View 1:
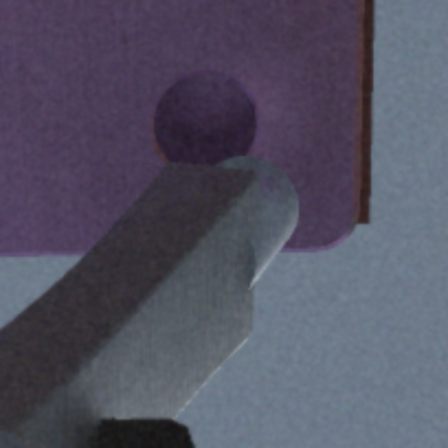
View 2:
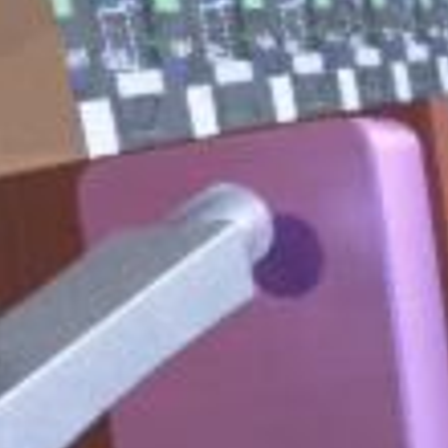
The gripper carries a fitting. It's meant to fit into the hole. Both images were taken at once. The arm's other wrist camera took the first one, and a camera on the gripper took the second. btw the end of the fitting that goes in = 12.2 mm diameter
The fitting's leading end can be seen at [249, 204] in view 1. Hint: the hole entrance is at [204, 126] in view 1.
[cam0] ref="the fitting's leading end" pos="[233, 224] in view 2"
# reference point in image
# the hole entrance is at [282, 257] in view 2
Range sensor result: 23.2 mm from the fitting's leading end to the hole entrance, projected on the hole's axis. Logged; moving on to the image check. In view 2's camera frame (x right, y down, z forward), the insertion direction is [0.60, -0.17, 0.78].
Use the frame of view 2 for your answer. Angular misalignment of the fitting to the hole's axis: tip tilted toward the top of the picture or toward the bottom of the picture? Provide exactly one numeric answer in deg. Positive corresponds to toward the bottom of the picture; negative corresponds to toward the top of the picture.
-15
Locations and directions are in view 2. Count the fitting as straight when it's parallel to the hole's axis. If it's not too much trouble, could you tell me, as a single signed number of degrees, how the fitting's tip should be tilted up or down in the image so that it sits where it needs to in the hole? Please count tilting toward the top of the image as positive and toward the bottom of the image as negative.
-15°
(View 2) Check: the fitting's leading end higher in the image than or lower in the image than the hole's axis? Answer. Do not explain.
Higher
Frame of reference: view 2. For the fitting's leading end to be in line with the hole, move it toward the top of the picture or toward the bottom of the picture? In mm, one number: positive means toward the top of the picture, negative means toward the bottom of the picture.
-5.8
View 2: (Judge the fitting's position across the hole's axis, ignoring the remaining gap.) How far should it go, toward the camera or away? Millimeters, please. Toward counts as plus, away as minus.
-3.8 mm
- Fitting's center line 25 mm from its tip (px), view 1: [189, 272]
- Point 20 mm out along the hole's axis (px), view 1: [200, 166]
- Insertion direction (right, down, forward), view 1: [0.10, -0.39, 0.92]
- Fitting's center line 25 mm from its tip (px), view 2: [158, 281]
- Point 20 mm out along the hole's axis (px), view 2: [225, 266]
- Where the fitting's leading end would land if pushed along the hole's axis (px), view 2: [299, 217]
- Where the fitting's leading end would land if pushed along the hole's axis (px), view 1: [249, 154]
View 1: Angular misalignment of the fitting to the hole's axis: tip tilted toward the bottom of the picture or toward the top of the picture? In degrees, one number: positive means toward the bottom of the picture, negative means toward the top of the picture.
-1
